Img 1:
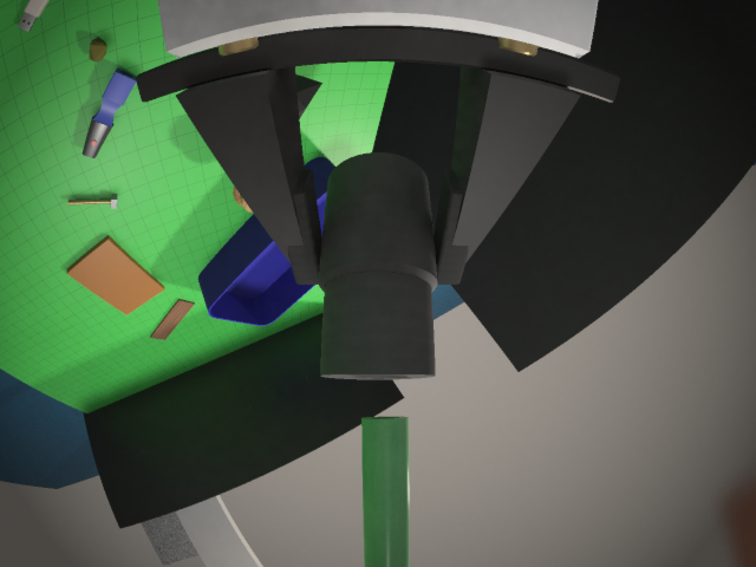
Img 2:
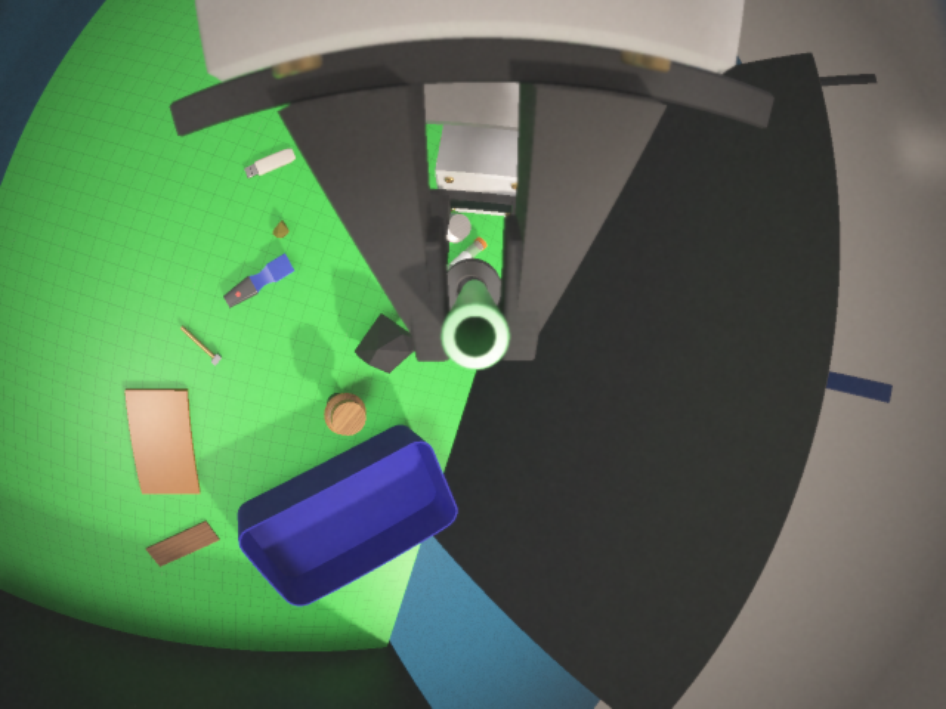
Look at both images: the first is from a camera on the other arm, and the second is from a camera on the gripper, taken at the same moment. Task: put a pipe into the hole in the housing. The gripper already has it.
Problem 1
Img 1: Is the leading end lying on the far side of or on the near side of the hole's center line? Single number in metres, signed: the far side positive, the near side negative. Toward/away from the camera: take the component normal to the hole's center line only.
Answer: -0.0002
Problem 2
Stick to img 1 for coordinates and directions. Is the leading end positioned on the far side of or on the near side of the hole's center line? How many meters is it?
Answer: Near side, 0.0002 m
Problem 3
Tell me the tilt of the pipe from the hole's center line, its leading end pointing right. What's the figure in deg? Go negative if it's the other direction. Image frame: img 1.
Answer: -1
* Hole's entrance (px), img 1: (378, 377)
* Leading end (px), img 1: (385, 417)
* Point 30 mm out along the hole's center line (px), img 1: (378, 505)
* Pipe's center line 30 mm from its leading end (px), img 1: (386, 540)
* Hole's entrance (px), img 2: (471, 290)
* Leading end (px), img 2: (474, 292)
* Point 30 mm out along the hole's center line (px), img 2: (469, 297)
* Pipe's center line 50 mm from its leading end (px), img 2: (474, 304)
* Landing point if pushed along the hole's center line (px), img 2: (474, 290)
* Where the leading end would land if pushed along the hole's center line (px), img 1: (385, 377)
